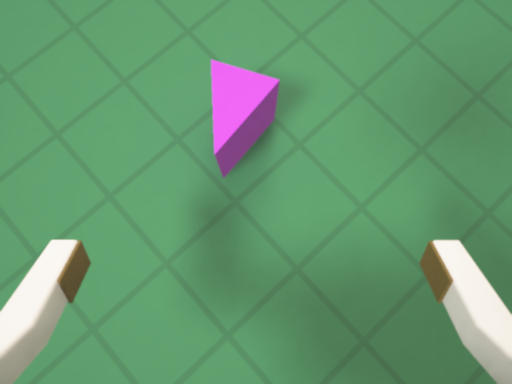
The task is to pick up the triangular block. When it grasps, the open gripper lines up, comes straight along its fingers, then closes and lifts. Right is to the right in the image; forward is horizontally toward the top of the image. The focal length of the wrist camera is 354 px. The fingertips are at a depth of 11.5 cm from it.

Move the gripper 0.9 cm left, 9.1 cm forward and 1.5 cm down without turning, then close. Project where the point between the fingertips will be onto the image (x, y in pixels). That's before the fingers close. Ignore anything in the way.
(234, 33)

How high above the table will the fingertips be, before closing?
5.3 cm

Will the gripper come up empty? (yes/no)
yes

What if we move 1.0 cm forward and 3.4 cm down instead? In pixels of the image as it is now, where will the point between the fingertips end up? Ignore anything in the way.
(255, 230)

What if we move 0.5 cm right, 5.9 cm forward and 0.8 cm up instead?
(269, 73)

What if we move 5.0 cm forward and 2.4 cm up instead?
(255, 72)

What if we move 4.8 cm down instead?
(255, 255)
